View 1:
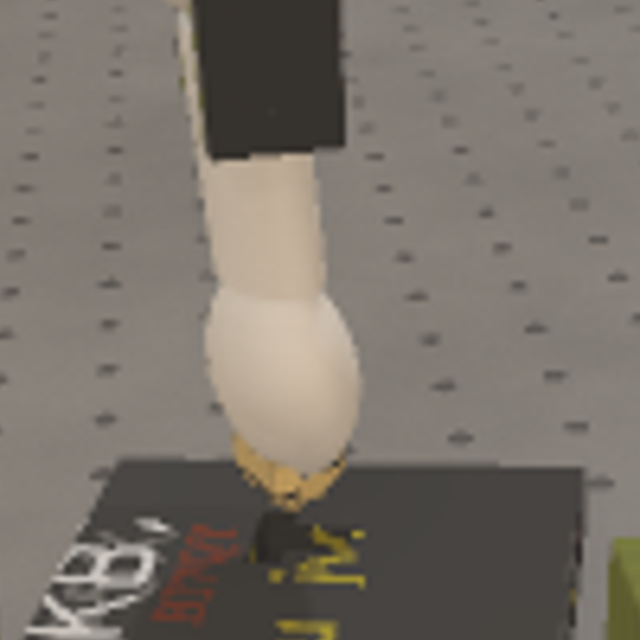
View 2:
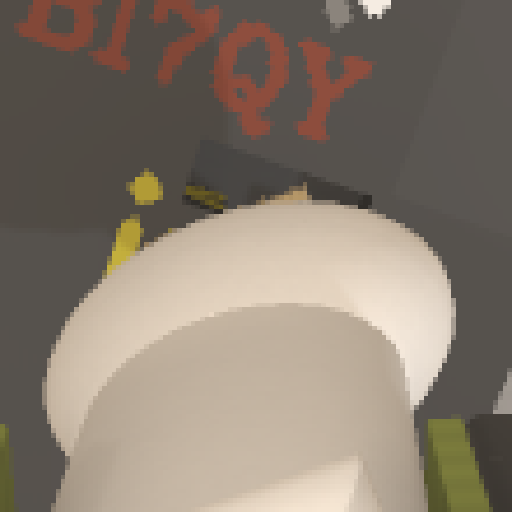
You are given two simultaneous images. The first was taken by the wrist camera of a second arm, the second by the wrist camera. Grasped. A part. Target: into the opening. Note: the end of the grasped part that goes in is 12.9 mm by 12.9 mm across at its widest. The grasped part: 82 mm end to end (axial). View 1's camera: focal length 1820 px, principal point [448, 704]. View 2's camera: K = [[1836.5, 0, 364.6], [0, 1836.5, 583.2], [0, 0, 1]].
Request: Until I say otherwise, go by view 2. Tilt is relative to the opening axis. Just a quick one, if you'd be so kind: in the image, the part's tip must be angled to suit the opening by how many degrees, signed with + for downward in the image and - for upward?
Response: -2°
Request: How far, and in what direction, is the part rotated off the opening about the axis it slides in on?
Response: 39 degrees counterclockwise
